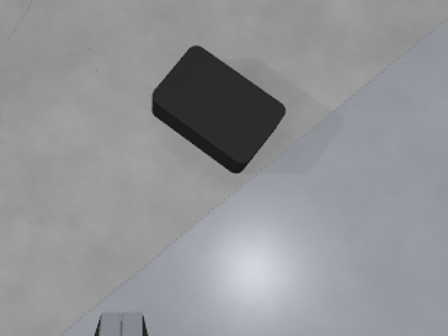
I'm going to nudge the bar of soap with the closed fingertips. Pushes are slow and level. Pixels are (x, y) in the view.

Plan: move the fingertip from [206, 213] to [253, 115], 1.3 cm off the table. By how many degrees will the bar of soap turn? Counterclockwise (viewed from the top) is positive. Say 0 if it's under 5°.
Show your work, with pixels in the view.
In the view, it goes mostly up.
The center of mass is at [216, 110].
The push's line passes right of the center of mass.
Pushing up, right of the center of mass, turns it counterclockwise.
Answer: 43
